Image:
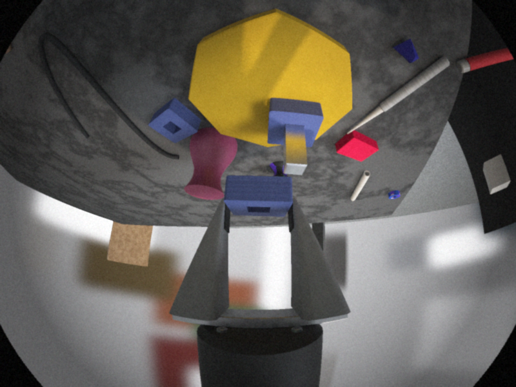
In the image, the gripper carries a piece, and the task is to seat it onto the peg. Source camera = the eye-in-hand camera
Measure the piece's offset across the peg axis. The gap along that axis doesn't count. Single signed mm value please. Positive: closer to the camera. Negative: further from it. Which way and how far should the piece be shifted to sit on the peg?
4

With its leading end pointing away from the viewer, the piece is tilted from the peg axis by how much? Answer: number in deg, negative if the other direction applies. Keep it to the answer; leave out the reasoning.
-2

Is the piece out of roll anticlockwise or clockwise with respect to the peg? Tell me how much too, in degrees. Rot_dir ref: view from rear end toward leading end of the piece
1° anticlockwise

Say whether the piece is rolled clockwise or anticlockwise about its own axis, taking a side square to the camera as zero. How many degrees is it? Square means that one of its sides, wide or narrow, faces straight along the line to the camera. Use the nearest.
2° anticlockwise

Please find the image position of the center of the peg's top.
(294, 170)

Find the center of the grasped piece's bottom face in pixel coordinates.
(259, 187)

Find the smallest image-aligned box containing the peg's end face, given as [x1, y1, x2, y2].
[284, 165, 305, 174]

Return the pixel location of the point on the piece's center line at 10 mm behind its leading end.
(258, 203)

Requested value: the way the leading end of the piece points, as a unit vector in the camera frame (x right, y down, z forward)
[0.04, -0.94, 0.33]

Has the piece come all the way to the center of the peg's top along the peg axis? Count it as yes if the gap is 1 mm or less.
No

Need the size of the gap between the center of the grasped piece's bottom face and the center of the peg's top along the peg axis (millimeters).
11

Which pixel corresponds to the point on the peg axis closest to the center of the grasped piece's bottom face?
(295, 186)

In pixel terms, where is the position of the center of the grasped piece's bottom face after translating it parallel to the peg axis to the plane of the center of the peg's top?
(260, 172)

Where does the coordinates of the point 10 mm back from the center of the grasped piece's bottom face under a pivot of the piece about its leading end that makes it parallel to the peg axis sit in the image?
(258, 203)
